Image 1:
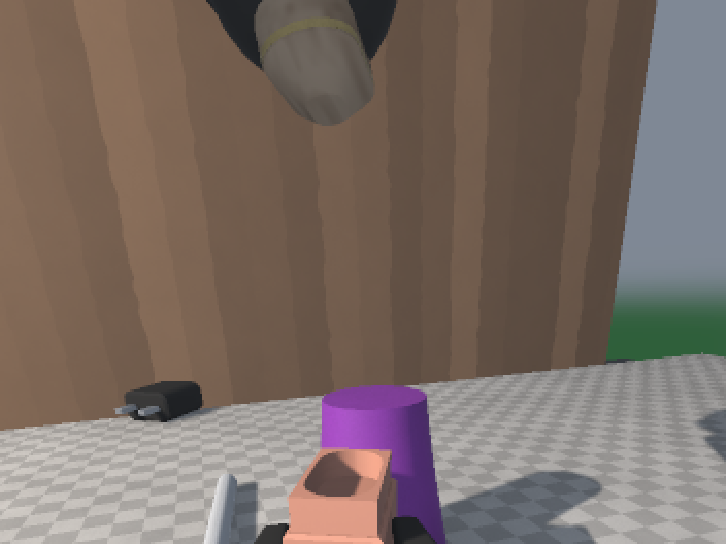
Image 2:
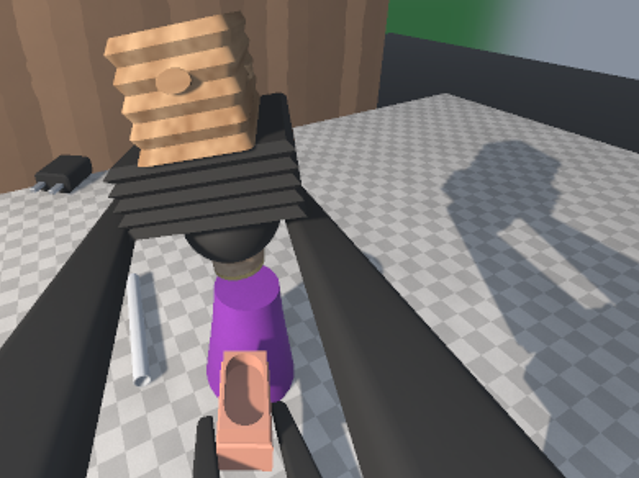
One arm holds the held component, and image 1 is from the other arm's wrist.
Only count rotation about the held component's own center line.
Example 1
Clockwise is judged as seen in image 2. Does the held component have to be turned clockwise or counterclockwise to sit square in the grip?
counterclockwise
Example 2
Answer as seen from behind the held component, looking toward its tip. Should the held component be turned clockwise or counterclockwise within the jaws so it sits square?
counterclockwise
